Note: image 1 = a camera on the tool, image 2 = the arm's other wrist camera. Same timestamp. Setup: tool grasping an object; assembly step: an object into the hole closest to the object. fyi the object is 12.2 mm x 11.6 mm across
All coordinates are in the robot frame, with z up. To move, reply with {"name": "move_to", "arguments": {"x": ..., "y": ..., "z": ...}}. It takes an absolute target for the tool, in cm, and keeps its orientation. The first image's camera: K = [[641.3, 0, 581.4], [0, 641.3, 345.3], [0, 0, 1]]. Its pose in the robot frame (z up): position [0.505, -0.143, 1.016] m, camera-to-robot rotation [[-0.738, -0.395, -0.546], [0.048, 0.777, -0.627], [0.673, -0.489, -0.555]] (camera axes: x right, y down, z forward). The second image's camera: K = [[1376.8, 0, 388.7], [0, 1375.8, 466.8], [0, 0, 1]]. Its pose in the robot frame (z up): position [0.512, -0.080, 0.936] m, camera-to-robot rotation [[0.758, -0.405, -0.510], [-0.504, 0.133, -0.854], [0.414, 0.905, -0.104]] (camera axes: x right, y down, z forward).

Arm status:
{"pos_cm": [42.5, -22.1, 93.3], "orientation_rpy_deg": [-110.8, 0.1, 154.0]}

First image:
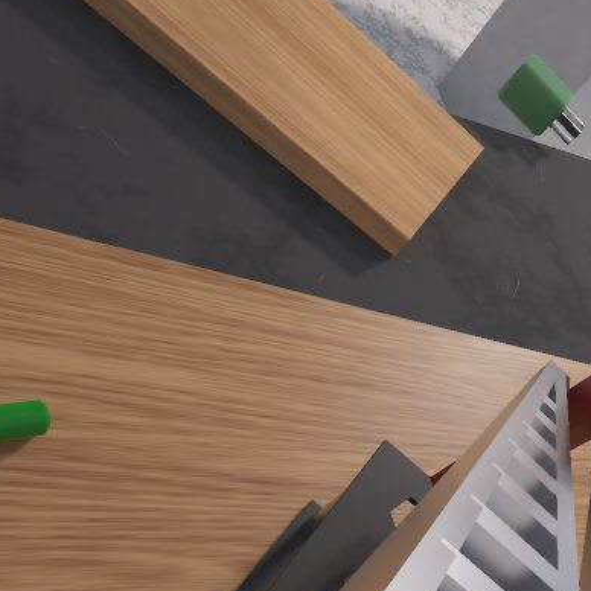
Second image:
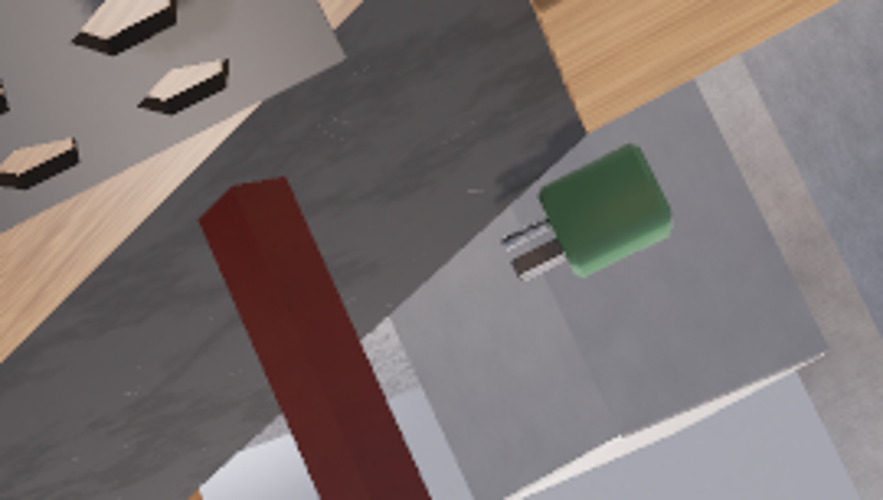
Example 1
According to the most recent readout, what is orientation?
[-110.8, 0.1, 154.0]

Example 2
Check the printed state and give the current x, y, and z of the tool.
[42.5, -22.1, 93.3]

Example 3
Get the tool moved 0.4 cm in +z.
{"name": "move_to", "arguments": {"x": 42.5, "y": -22.1, "z": 93.7}}

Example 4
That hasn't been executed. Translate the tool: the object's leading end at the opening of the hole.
{"name": "move_to", "arguments": {"x": 42.7, "y": -21.6, "z": 91.8}}
